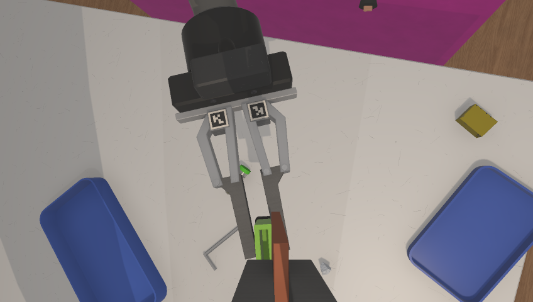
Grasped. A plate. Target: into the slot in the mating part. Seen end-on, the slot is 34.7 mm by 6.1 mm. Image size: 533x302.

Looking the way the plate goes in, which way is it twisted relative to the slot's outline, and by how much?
Clockwise, 4°
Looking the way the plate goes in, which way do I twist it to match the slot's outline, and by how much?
Counterclockwise, 4°
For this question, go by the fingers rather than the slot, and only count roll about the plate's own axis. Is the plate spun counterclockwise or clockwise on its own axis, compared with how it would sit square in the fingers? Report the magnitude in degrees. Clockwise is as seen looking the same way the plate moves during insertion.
0°
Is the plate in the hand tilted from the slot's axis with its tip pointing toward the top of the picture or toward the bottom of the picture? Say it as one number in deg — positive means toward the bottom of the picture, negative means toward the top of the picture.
-1
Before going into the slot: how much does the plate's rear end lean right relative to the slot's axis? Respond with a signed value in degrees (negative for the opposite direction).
2
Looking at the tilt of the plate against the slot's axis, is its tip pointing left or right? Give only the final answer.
left
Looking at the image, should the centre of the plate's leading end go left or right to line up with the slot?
left
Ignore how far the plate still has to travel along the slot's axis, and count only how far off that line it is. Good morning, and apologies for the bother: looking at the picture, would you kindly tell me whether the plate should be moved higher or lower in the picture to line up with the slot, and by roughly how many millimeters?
Lower, by 19.6 mm
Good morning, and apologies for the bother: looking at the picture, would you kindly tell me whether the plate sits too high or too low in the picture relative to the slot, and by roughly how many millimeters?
Too high, by 19.6 mm
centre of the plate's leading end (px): [275, 241]
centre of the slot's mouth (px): [265, 253]
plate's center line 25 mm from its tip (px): [276, 252]
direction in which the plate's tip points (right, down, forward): [0.01, 0.06, 1.00]
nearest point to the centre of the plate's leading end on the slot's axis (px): [261, 276]
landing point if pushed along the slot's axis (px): [276, 226]
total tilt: 2°
